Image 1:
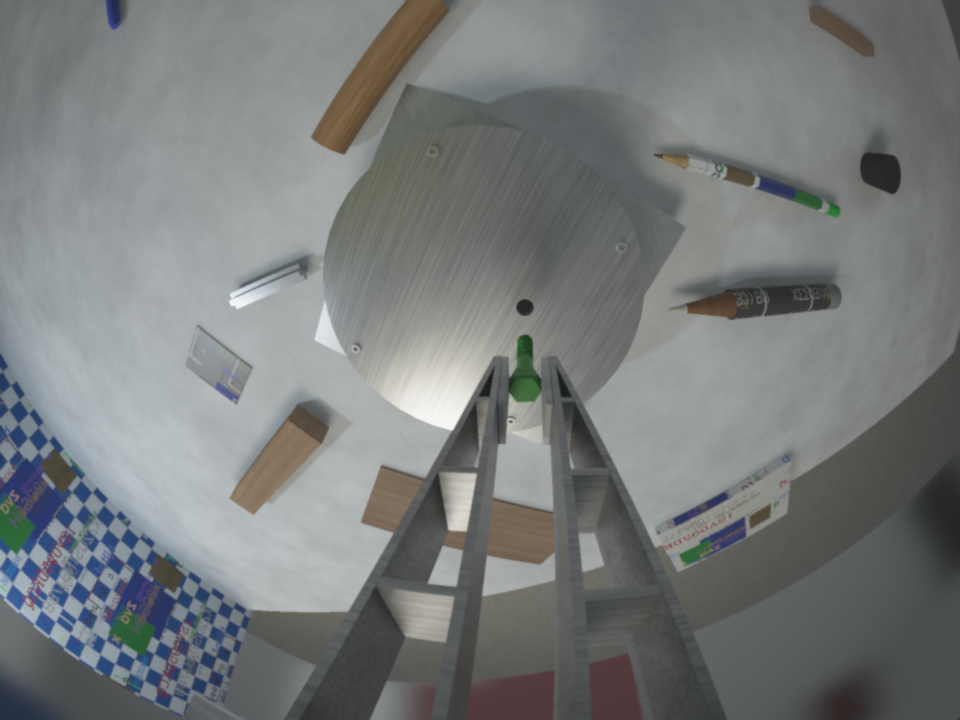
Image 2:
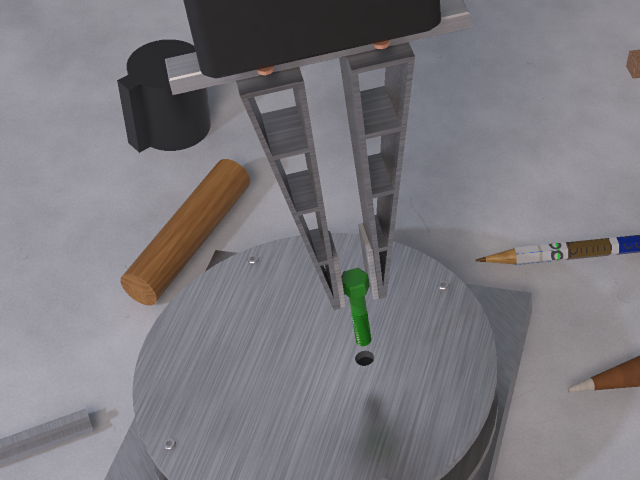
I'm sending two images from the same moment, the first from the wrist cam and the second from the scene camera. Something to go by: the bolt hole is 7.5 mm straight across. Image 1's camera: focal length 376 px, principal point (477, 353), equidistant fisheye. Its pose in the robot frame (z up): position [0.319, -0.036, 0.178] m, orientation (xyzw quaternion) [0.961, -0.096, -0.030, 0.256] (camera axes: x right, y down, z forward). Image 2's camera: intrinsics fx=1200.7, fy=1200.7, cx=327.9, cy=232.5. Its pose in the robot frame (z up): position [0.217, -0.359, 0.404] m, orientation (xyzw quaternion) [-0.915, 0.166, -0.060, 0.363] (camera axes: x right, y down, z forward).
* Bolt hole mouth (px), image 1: (524, 307)
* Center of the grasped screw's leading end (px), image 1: (524, 340)
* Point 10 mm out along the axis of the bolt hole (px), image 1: (525, 316)
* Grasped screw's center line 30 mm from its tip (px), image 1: (524, 382)
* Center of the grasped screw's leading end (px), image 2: (363, 340)
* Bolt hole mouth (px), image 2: (364, 358)
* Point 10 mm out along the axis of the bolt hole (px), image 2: (362, 341)
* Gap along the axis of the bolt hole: 18.3 mm
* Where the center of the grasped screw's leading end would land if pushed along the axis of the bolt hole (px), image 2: (368, 371)
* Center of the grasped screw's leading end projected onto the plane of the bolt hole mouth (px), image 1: (524, 322)

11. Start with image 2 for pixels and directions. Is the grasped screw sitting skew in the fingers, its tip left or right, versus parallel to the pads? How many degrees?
0.0°

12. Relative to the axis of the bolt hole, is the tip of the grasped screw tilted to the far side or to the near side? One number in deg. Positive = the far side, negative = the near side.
0.0

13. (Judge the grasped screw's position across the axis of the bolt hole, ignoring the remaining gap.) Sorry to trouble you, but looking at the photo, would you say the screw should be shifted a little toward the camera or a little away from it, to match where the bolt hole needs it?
away

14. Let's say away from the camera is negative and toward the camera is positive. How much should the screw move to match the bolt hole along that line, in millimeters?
-6.7 mm

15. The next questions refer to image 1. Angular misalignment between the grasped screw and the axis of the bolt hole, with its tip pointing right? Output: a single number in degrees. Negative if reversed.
0.0

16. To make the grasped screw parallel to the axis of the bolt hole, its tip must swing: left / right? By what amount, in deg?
0.0°
